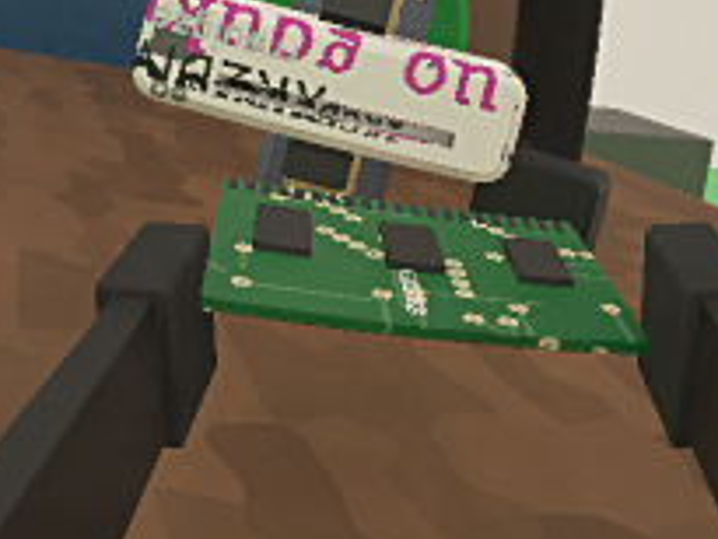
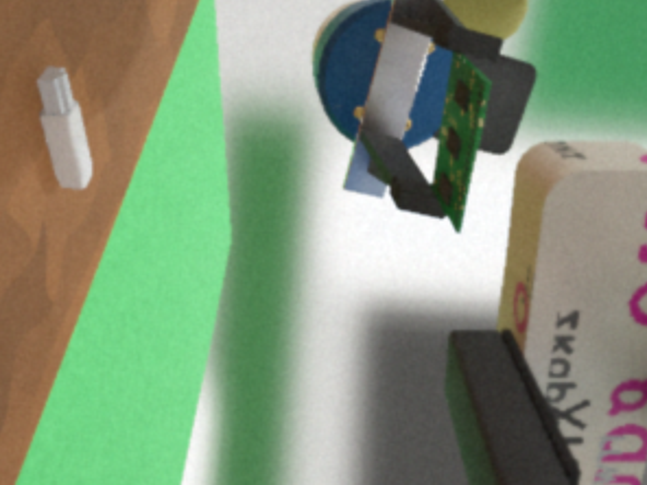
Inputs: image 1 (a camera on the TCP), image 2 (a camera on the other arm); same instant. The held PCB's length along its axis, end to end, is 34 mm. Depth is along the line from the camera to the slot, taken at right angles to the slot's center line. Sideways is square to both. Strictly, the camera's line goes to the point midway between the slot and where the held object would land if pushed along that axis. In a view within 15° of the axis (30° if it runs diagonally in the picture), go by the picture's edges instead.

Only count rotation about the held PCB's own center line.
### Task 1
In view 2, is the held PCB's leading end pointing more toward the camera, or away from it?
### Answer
Toward
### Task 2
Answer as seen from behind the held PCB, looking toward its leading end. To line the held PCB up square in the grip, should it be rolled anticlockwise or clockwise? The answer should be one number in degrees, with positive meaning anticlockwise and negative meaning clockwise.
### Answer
10.3
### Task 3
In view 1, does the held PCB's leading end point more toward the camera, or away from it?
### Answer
Away
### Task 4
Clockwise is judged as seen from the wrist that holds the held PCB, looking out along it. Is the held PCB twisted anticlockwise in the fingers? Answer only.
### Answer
No
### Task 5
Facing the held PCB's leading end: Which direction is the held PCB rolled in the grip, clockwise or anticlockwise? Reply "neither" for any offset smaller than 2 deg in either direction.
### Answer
Anticlockwise
